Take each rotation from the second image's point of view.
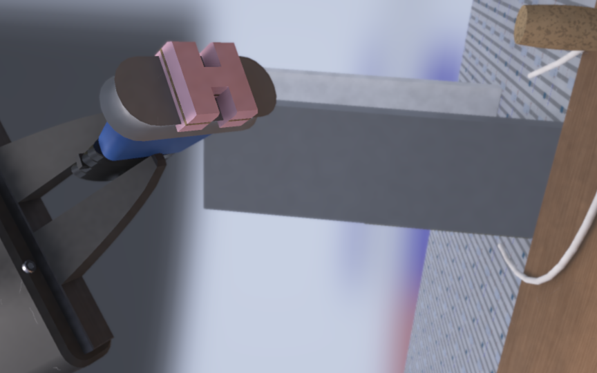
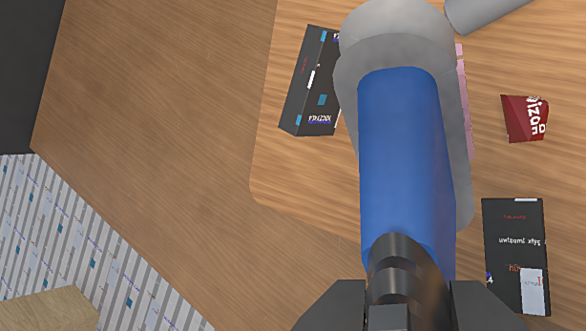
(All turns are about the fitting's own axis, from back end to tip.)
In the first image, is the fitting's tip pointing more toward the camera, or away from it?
Toward
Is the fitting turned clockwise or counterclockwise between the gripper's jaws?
Counterclockwise
